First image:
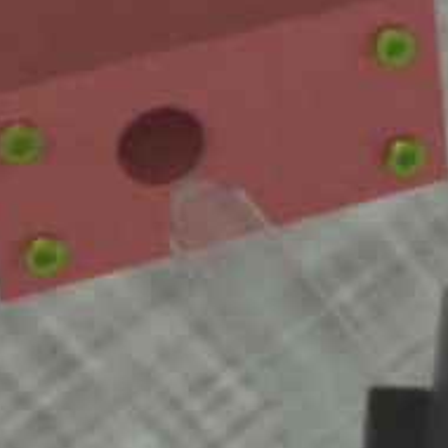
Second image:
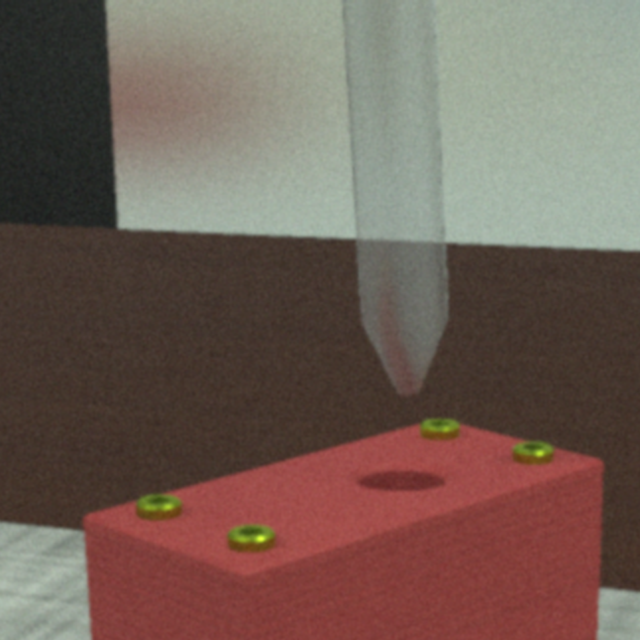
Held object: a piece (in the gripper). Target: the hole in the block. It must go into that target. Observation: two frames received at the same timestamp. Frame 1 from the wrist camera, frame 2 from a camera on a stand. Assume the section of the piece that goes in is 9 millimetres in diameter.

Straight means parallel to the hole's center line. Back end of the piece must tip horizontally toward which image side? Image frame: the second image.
Right
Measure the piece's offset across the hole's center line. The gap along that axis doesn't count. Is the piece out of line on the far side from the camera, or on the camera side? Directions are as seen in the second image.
On the camera side, 1.0 mm.
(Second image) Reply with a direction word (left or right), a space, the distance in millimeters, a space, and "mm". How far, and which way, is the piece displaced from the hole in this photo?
right 0.8 mm
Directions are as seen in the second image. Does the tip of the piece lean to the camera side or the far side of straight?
It leans to the far side, by 6°.
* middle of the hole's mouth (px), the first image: [162, 151]
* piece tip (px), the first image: [184, 187]
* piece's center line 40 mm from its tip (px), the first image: [347, 410]
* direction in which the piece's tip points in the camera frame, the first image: [-0.38, -0.33, 0.86]
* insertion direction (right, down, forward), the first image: [-0.29, -0.40, 0.87]
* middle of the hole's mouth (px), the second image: [401, 475]
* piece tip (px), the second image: [408, 391]
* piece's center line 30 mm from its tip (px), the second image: [394, 104]
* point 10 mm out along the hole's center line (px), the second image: [401, 385]
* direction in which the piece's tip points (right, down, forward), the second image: [0.05, 0.90, 0.44]
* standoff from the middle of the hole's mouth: 9.6 mm
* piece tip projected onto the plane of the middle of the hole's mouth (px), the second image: [409, 478]
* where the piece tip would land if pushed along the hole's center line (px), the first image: [162, 140]
